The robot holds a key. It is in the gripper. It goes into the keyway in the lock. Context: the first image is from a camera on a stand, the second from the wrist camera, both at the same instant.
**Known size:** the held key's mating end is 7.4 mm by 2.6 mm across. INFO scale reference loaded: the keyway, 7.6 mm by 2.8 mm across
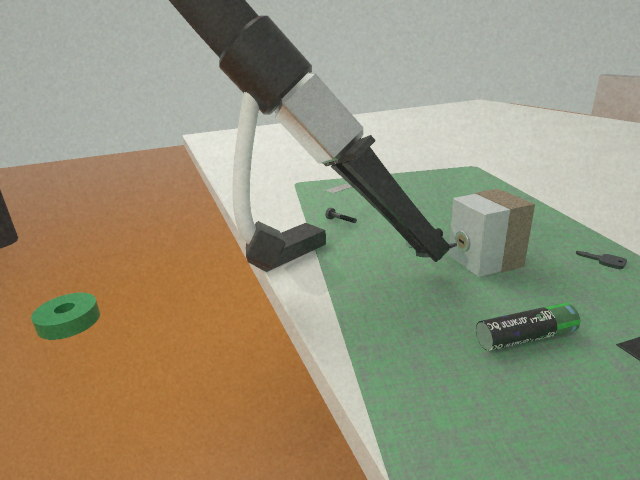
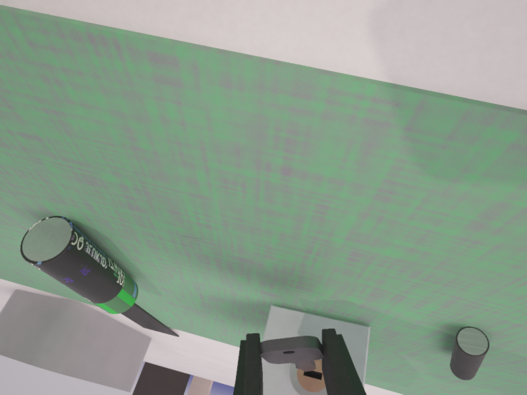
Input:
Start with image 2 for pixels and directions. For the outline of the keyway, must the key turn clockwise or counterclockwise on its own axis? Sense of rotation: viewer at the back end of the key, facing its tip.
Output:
Clockwise
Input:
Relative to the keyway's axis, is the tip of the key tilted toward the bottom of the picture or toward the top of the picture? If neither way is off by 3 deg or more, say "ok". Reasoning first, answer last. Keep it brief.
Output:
Tip at (307, 367)
30 mm back along its center line: (292, 351)
If it were straight, that would be at (303, 353)
The difference has a component of 2.3 px toward the top of the picture
At about 3.16 px/mm, that's 2.3 / 3.16 = 0.7 mm
Its back end leans asin(0.7 / 30) = 1° that way, so its tip points toward the bottom of the picture
Answer: ok
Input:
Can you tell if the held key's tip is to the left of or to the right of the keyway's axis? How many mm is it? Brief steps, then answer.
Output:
Tip at (307, 367), keyway at (312, 374)
Gap along the axis ≈ 7.3 mm
Pushed straight in, it lands at (308, 370)
Its miss has a component of 4.3 px left
Scale that way ≈ 2.39 px/mm
Offset = 4.3 / 2.39 = 1.8 mm
Answer: 1.8 mm left
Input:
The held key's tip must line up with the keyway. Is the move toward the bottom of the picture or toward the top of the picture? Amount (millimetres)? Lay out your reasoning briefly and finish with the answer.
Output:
Tip at (307, 367), keyway at (312, 374)
Gap along the axis ≈ 7.3 mm
Pushed straight in, it lands at (308, 370)
Its miss has a component of 3.5 px toward the top of the picture
Scale that way ≈ 2.62 px/mm
Offset = 3.5 / 2.62 = 1.3 mm
Answer: 1.3 mm down
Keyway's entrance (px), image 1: (461, 241)
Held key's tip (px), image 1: (456, 244)
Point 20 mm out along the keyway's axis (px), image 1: (442, 245)
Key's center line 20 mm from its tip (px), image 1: (438, 249)
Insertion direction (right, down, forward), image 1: [0.94, -0.18, 0.28]
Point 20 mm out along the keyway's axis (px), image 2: (311, 366)
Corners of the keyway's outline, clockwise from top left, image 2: (304, 368), (322, 373), (321, 380), (303, 375)
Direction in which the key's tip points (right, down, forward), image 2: [0.26, 0.56, 0.79]
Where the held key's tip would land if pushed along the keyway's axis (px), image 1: (462, 243)
